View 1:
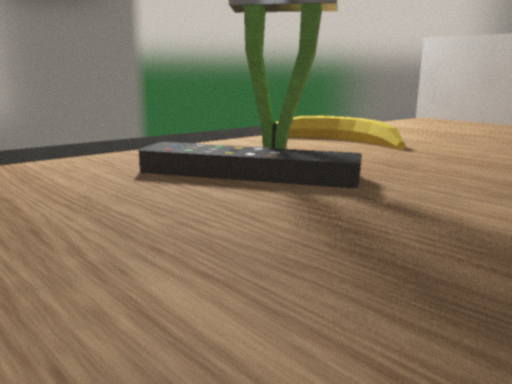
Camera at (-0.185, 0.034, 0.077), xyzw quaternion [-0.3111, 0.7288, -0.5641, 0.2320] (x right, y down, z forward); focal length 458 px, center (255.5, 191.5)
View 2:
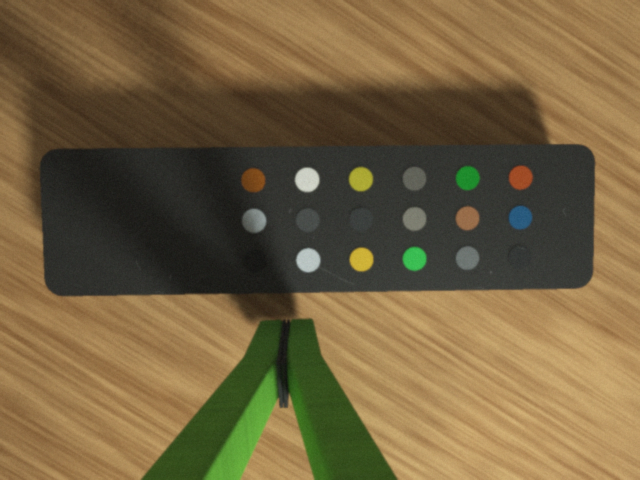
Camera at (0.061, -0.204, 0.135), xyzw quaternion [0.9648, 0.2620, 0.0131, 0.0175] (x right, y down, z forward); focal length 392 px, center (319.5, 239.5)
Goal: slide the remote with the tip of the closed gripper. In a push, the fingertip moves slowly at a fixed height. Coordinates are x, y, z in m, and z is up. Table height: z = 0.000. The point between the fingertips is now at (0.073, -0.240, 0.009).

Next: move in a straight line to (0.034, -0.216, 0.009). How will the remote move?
It slides, and turns clockwise by about 20° (seen from above).
